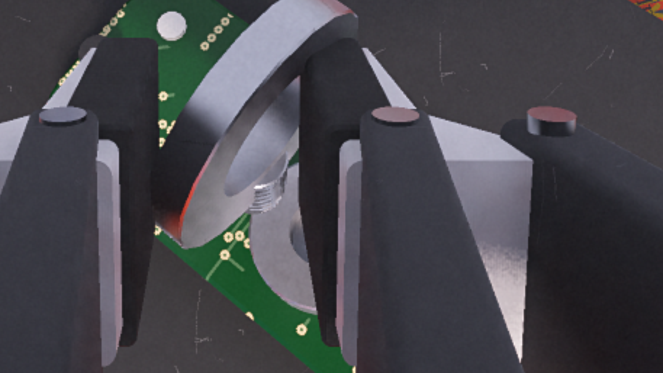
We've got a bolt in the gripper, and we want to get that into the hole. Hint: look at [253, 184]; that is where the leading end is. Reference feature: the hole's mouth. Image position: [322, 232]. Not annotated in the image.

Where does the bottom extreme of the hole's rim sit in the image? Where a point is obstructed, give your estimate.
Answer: [324, 266]
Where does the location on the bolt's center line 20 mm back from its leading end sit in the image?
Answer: [256, 129]
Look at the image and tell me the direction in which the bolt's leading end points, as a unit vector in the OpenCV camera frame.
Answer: [0.00, 0.56, 0.83]
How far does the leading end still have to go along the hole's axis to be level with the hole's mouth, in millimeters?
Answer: Can't tell exactly from nearly end-on: roughly 7 to 25 mm. A side view would settle it.
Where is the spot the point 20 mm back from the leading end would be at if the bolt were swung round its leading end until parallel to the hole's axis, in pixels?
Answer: [235, 153]
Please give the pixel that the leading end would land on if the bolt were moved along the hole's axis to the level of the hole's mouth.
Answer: [265, 205]
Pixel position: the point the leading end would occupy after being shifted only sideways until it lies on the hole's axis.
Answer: [316, 213]
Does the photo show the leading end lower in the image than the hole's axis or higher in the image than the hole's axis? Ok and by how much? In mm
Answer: Higher, 4.6 mm
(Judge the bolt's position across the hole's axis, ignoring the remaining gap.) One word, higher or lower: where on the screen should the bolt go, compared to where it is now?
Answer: lower
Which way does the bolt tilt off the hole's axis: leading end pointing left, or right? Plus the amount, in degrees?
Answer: Left, 8°
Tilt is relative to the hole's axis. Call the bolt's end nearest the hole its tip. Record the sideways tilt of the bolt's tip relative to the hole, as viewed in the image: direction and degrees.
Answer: Left, 8°
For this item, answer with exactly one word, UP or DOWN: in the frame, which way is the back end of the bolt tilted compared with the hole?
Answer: UP
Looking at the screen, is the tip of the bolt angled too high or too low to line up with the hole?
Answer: Too low
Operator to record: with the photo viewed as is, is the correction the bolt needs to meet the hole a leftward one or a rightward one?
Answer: Rightward
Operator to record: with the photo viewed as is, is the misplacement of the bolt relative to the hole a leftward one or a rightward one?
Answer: Leftward
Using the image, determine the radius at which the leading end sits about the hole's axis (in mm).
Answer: 10.6 mm
